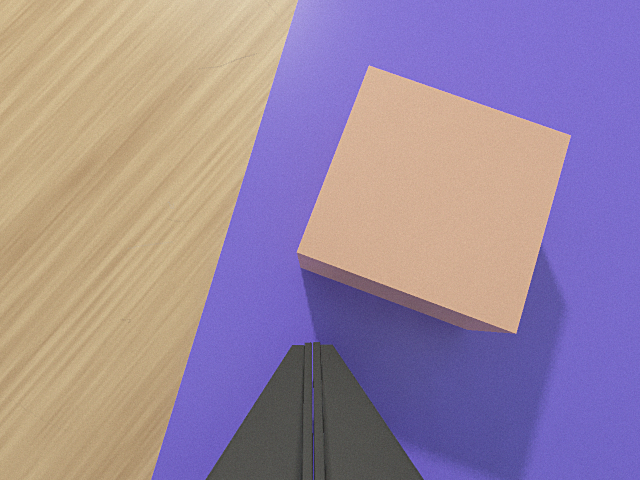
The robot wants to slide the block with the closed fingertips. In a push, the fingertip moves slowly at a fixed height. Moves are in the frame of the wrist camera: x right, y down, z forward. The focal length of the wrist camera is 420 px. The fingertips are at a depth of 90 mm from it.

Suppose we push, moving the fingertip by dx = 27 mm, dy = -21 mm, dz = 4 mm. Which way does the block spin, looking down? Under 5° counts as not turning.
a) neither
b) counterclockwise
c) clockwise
b

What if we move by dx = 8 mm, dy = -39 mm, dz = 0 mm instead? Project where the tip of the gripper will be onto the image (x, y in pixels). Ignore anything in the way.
(348, 190)
